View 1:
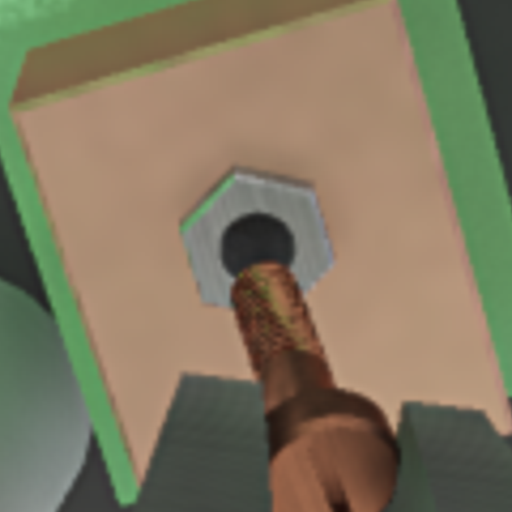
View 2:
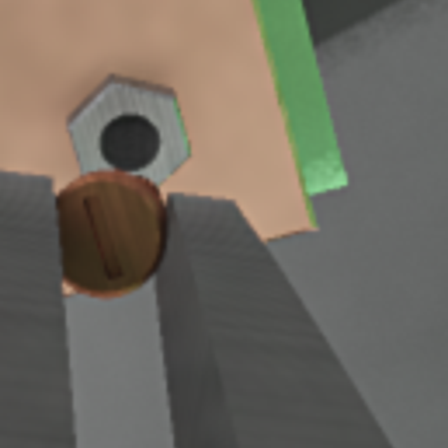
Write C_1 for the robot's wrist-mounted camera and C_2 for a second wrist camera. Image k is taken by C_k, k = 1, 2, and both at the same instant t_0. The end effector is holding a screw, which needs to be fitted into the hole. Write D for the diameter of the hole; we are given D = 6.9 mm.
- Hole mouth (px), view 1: (257, 249)
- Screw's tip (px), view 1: (263, 290)
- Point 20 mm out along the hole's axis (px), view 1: (262, 323)
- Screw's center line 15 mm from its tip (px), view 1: (300, 397)
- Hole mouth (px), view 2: (129, 142)
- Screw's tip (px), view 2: (135, 202)
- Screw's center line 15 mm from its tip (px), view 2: (117, 221)
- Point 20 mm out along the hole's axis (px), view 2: (140, 214)
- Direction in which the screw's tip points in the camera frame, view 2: [0.18, -0.11, 0.98]
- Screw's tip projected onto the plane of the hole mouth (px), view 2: (127, 151)
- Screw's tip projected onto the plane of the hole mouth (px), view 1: (260, 238)

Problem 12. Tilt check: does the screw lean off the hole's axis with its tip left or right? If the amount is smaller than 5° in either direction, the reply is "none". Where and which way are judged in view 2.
Right

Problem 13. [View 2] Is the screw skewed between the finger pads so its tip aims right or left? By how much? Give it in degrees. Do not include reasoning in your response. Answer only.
12° right

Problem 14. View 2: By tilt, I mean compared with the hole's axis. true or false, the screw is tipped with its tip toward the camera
false

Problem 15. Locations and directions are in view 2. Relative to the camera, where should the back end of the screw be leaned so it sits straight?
Away from the camera

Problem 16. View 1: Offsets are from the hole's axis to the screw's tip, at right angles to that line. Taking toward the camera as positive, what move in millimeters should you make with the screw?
-1 mm

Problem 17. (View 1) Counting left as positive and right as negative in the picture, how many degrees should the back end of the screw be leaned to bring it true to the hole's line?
9°

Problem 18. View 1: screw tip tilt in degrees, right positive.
-9
